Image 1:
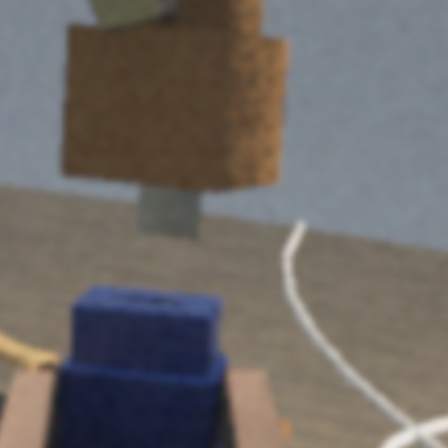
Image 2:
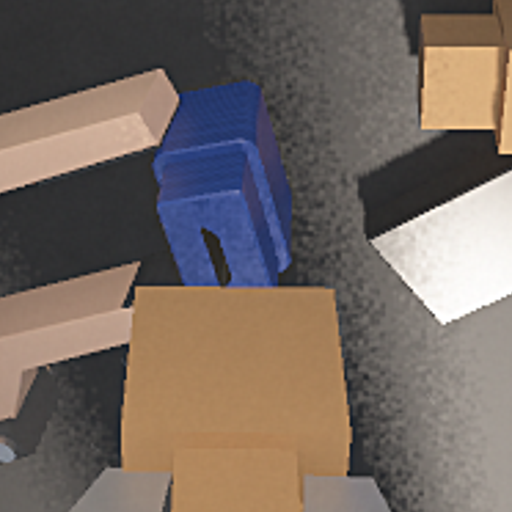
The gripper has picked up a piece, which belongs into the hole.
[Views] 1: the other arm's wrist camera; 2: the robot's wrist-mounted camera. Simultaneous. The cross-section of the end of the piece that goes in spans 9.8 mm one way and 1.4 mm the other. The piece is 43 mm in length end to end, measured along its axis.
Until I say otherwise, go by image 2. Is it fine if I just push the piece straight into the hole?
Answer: No. Swing the piece's tail end 4° left, pivoting on its tip. Twist it 15° counterclockwise, as seen from its tail end. Shift the piece 2.5 mm left and 1.5 mm closer to the camera. Then push it straight in.
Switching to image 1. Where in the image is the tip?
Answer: (169, 235)
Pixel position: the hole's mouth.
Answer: (148, 299)
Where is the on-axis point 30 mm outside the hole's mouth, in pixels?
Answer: (156, 86)
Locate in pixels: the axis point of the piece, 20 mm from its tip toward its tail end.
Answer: (178, 93)
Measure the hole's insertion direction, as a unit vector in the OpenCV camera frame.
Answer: [-0.04, 0.95, 0.30]
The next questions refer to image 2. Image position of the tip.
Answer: (232, 318)
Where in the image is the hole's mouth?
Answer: (218, 258)
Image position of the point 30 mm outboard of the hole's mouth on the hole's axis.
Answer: (198, 443)
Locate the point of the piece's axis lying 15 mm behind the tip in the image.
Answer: (233, 411)
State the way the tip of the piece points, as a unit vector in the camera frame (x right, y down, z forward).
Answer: [0.01, -0.51, 0.86]
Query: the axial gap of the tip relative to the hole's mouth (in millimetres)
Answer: 9.0
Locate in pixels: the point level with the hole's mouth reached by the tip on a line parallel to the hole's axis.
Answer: (236, 269)
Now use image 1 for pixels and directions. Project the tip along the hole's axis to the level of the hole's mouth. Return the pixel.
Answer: (166, 297)
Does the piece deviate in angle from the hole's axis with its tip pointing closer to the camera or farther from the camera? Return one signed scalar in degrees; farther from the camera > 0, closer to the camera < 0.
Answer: -3
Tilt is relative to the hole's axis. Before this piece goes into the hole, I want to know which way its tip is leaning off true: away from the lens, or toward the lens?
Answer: Toward the lens
